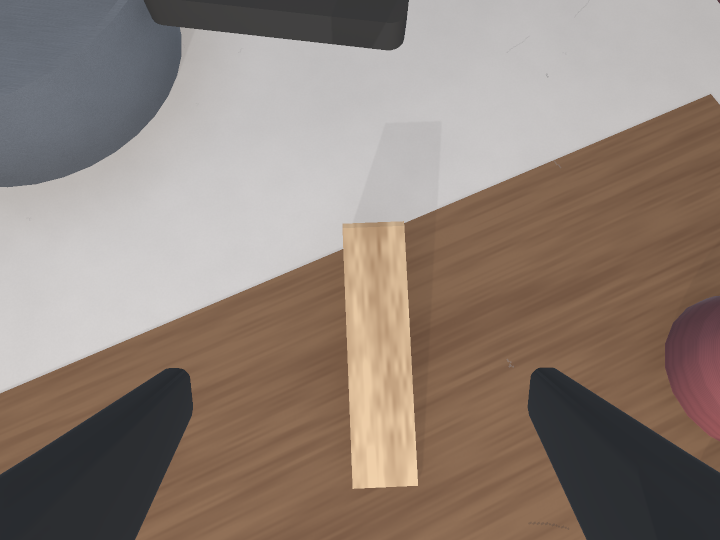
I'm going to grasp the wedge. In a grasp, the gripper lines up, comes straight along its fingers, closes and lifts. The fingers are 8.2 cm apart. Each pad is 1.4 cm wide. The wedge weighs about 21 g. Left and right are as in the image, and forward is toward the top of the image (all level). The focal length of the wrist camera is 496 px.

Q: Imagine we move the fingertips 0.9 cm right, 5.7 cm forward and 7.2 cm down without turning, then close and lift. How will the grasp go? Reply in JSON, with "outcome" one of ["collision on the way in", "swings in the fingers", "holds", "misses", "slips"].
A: {"outcome": "holds"}

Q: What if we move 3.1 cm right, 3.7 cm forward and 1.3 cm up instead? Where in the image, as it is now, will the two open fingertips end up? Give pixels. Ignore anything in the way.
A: [319, 230] and [657, 230]

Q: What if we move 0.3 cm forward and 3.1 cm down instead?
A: [225, 393] and [495, 393]

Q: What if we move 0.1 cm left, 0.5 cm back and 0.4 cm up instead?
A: [178, 410] and [531, 409]

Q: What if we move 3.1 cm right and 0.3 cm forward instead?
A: [319, 380] and [654, 379]

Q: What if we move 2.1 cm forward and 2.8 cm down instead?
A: [228, 330] and [492, 330]

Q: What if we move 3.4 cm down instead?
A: [227, 403] and [493, 402]
